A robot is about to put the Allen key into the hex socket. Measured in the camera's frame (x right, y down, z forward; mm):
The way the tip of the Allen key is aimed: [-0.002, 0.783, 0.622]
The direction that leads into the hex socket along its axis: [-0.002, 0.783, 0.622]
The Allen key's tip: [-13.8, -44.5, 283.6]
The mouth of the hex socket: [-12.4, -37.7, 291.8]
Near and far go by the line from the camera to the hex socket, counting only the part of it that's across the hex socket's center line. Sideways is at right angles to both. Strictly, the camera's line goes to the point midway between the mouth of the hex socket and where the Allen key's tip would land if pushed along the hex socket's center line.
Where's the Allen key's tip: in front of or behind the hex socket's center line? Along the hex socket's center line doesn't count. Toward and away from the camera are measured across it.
In front

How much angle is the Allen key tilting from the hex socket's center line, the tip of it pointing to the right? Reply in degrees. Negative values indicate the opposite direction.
0

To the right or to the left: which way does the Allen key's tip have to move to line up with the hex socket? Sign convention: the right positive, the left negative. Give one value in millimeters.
2
